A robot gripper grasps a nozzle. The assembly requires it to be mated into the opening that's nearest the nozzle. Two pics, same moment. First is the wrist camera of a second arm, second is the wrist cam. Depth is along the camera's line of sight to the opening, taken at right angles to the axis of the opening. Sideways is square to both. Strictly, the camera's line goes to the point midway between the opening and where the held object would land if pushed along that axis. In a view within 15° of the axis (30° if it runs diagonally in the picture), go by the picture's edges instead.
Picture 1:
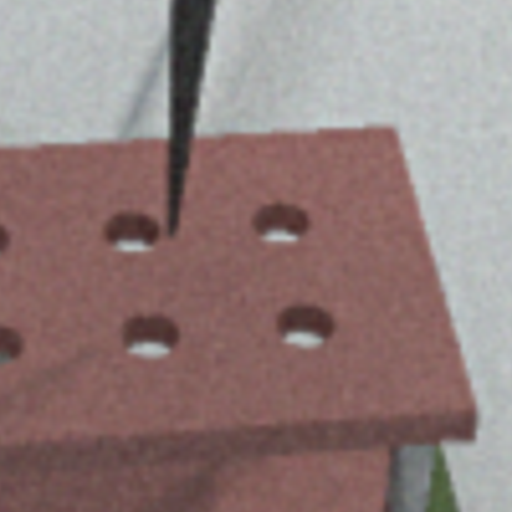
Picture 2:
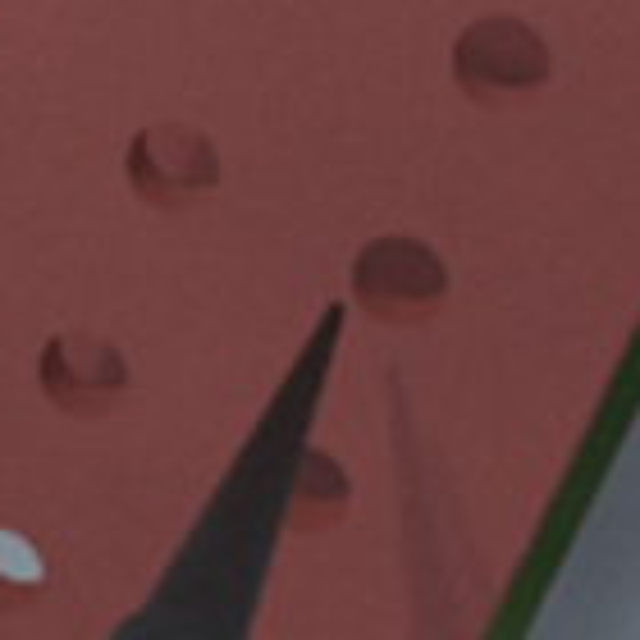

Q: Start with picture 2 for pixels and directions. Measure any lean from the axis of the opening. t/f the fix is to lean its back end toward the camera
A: false

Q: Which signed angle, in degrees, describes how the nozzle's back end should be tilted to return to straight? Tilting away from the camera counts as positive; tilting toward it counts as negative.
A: +3°

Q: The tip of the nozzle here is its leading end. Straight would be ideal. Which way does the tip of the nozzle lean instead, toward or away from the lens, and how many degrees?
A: Away from the lens, 3°

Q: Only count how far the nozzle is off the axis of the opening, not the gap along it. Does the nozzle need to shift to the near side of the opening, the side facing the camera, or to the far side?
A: far

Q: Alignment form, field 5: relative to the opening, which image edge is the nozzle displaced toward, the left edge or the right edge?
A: Left edge

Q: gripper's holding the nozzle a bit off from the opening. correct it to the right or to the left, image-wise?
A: to the right
